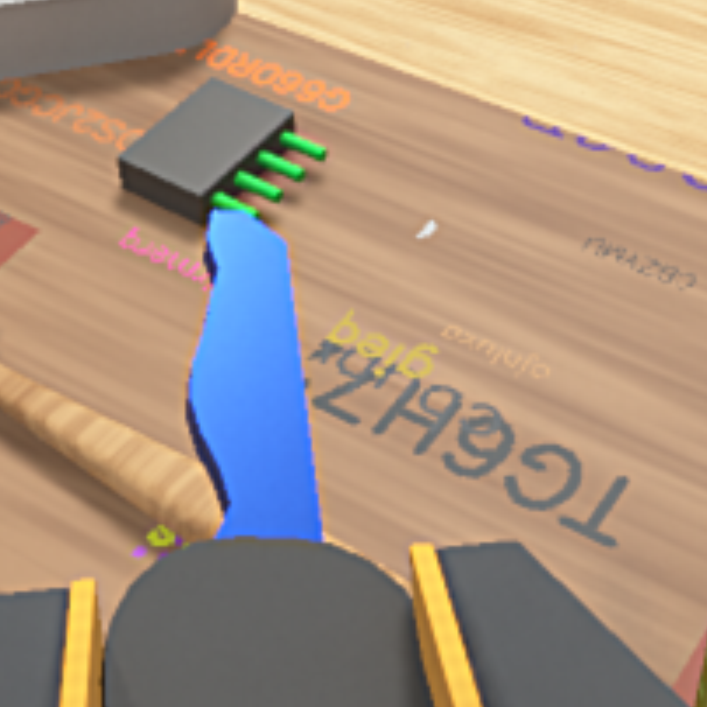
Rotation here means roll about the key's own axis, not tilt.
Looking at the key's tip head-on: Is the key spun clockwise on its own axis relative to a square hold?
No
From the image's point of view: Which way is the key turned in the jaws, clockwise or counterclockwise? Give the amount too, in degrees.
Clockwise, 13°
